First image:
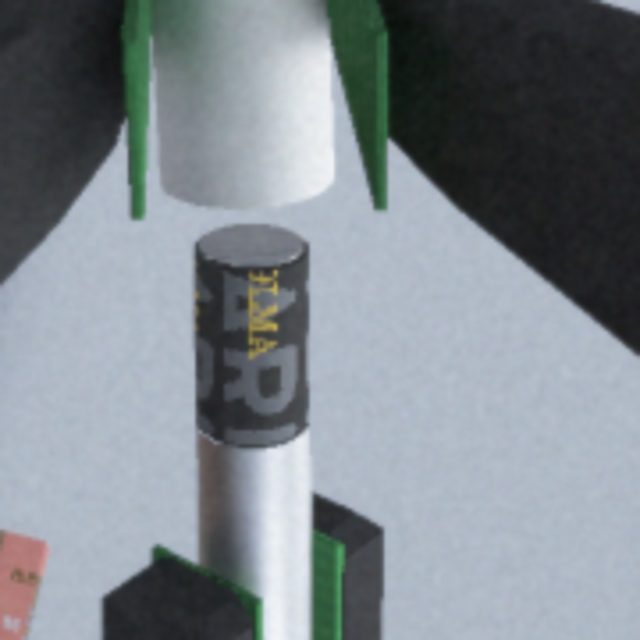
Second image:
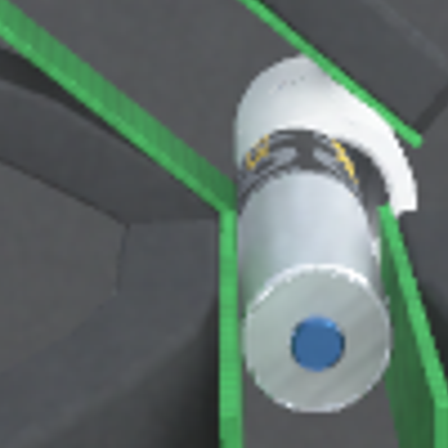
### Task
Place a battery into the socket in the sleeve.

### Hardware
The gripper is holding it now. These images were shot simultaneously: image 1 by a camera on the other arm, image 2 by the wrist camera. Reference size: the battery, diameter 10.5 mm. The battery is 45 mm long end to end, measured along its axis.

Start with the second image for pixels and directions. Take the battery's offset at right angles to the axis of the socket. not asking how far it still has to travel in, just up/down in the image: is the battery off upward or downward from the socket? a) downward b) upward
b

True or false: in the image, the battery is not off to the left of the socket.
False

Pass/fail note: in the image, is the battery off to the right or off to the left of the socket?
Off to the left

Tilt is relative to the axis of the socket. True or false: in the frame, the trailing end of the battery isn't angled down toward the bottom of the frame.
False
